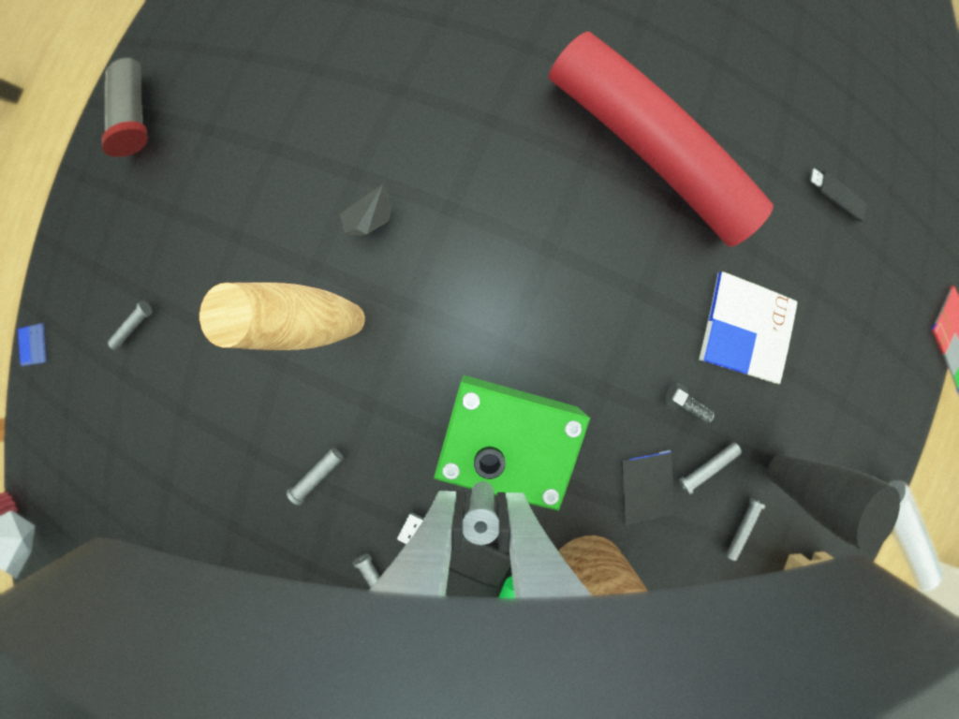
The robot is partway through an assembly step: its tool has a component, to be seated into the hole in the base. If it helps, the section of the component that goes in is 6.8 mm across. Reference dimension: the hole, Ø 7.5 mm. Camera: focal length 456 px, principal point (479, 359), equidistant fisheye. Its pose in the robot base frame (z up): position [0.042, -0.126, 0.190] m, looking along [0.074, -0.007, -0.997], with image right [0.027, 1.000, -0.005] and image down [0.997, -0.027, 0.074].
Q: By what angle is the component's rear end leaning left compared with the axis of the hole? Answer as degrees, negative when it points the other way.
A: 1
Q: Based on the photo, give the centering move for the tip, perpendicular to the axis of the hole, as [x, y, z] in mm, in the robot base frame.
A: [0.3, 2.5, 0.0]
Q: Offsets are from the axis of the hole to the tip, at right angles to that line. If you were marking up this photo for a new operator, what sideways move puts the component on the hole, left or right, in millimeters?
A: Right, 2.5 mm
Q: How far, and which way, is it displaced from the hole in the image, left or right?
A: 2.5 mm left
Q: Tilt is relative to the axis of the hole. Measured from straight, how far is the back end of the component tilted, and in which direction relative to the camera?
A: 5°, toward the camera
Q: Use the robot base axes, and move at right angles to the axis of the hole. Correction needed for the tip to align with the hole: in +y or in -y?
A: +y
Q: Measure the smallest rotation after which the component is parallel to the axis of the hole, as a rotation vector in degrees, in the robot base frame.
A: [-1, 5, 0]
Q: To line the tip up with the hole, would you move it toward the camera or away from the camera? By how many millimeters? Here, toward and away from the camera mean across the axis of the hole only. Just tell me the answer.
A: Away, 0.3 mm
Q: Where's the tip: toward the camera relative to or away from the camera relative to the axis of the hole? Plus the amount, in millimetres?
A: Toward, 0.3 mm
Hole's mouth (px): (489, 464)
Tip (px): (482, 491)
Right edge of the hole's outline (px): (499, 464)
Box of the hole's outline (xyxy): [479, 455, 499, 474]
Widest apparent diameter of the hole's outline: 20 px
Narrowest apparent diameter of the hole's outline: 19 px
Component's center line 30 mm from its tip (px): (480, 524)
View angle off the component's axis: 16°
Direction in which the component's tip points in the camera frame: [0.02, 0.02, 1.00]
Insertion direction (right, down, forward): [0.01, -0.07, 1.00]
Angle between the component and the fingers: 5°
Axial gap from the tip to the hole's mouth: 28.4 mm
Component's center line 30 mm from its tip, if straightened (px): (483, 535)
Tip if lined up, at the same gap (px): (491, 492)
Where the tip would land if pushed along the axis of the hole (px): (482, 464)
